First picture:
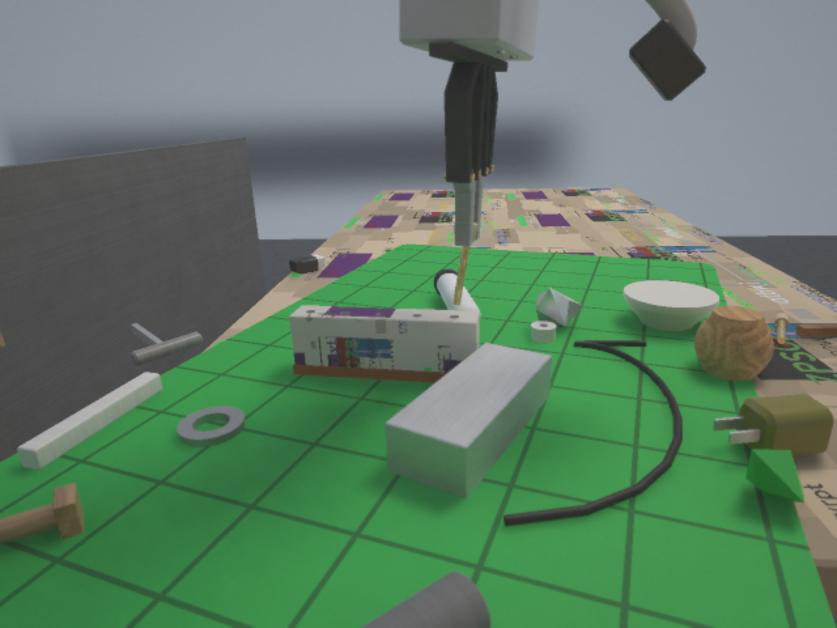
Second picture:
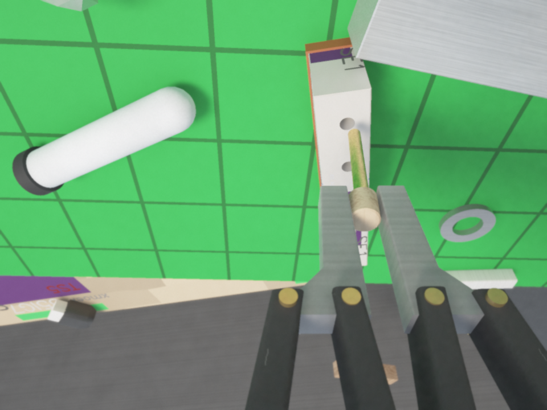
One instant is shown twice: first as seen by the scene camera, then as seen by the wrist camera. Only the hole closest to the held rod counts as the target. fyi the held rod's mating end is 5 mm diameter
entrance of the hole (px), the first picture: (454, 316)
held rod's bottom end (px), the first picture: (456, 304)
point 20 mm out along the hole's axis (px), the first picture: (454, 287)
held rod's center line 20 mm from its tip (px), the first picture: (461, 274)
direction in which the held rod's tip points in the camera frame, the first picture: [-0.14, 0.94, 0.30]
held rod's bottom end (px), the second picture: (354, 134)
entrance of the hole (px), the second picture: (347, 123)
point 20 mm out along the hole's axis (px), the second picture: (353, 154)
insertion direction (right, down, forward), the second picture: [0.00, -0.74, 0.67]
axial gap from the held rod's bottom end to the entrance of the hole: 9 mm
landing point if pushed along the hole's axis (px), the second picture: (351, 120)
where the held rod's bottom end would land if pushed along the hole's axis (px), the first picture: (456, 317)
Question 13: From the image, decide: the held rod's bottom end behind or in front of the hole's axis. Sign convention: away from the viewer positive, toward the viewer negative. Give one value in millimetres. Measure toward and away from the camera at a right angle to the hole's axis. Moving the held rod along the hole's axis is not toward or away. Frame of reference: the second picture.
-1
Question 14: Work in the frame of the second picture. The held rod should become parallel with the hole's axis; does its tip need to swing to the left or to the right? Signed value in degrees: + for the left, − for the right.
2.7
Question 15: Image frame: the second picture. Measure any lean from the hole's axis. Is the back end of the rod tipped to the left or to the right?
left
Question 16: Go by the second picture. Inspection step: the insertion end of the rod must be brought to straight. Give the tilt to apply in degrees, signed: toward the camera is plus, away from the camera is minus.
9.5°
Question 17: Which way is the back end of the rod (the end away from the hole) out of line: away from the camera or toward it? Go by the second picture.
Toward it
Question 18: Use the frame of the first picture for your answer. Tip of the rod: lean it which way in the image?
Right
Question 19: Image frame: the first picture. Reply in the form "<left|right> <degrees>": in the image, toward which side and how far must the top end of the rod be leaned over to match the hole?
left 9.4
